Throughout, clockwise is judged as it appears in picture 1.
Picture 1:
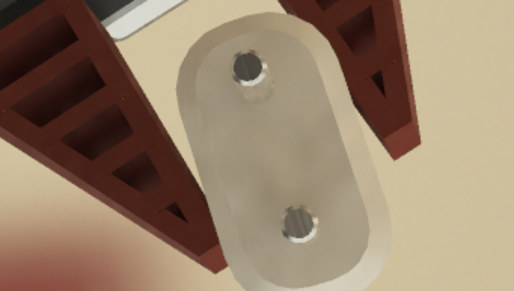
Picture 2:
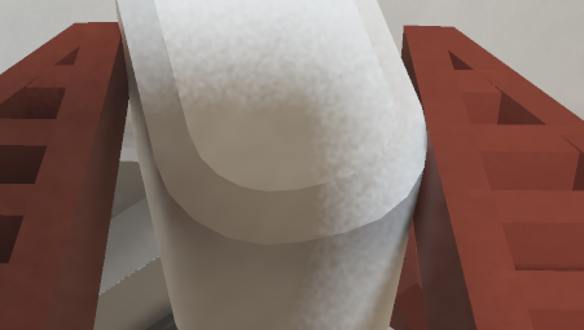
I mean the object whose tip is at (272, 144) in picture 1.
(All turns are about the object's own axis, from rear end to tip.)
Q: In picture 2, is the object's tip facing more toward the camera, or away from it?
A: Away
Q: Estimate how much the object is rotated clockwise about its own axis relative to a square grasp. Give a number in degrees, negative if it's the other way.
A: 15
